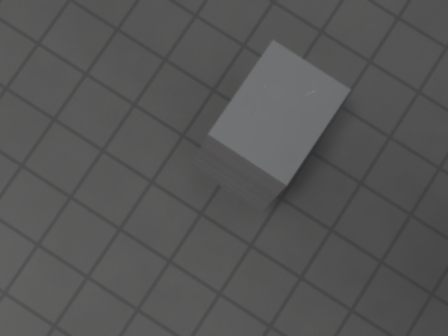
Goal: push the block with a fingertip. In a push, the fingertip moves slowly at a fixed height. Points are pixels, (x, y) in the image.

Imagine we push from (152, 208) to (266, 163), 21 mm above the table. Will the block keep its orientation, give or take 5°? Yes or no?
No
